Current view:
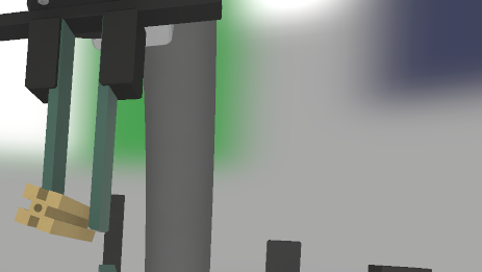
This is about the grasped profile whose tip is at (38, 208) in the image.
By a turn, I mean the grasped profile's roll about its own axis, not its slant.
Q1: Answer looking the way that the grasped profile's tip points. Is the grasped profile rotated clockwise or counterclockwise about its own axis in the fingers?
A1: counterclockwise
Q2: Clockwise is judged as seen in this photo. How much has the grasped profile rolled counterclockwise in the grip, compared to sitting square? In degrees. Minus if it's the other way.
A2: -16
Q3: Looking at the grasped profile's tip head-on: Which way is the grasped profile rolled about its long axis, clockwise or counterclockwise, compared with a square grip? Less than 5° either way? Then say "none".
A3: clockwise
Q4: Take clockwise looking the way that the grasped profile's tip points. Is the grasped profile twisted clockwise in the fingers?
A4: no
